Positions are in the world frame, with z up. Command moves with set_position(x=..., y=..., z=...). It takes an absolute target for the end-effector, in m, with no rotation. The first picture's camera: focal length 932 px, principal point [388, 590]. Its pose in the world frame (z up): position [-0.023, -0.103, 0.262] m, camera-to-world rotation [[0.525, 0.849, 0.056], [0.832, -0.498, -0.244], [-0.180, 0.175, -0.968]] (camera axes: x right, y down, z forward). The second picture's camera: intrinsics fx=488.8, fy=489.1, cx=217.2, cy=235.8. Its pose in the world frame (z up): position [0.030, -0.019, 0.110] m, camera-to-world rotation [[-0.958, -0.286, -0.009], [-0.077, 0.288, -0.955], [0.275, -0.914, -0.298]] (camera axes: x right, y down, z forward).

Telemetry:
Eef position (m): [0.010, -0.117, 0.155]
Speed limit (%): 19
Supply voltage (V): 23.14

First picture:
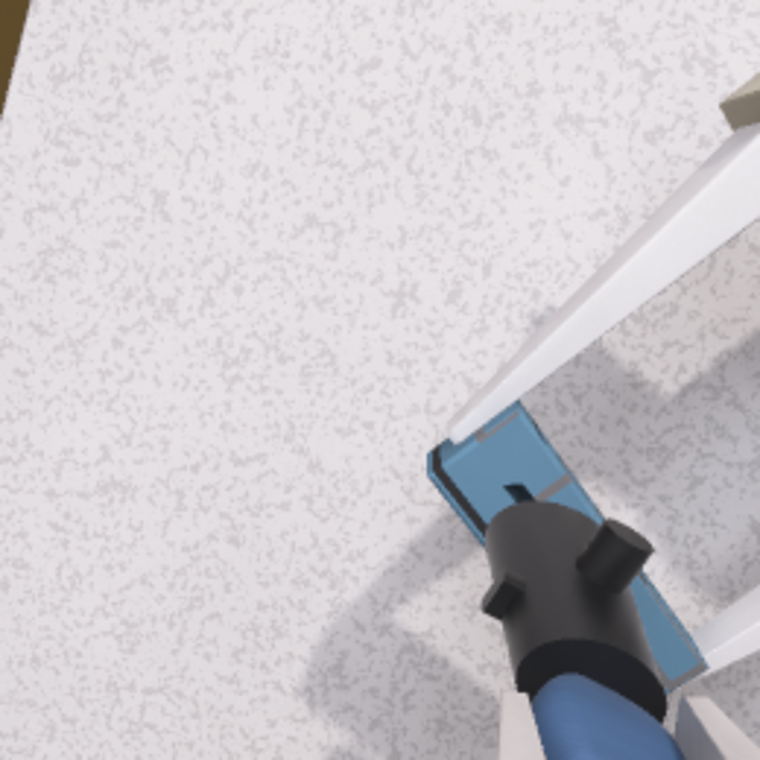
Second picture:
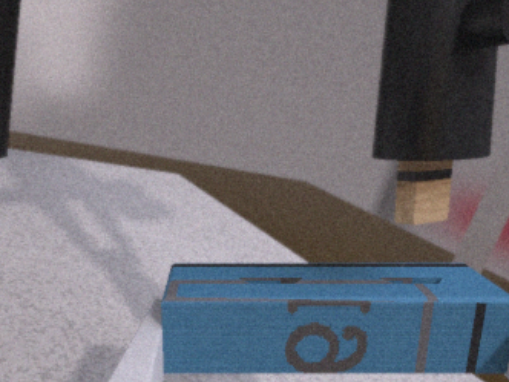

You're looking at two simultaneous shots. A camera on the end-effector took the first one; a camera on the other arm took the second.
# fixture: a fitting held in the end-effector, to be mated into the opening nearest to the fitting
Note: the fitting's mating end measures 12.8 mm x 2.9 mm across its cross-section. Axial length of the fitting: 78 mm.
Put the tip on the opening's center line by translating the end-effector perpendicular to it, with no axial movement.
set_position(x=0.010, y=-0.119, z=0.155)

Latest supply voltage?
23.14 V
